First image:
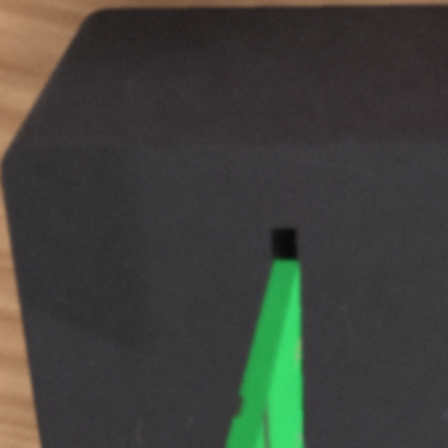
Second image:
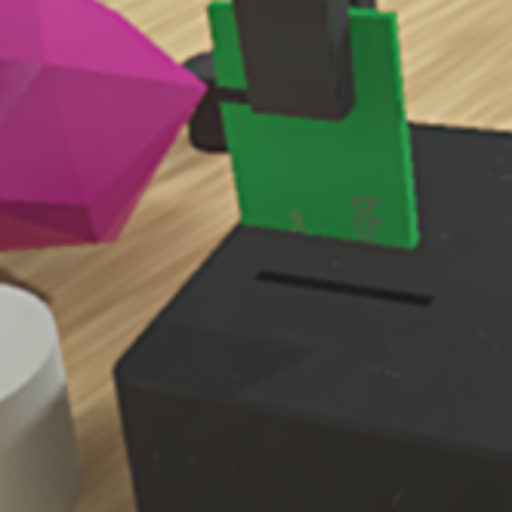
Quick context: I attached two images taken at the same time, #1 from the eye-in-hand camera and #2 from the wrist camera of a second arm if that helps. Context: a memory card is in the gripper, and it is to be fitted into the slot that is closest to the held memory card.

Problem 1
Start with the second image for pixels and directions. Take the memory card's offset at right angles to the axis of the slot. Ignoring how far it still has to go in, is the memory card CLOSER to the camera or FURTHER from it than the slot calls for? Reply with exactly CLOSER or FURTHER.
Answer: FURTHER
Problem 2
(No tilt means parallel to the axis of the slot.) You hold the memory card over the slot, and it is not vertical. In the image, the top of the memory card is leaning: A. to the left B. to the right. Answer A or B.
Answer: A
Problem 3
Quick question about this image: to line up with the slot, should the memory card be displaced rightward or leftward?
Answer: It should be displaced rightward.
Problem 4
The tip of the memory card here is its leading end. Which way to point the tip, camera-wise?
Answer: Toward the camera.
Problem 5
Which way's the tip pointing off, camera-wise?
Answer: Away from the camera.
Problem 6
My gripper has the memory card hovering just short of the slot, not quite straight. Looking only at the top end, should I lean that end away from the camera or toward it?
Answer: Away from the camera.
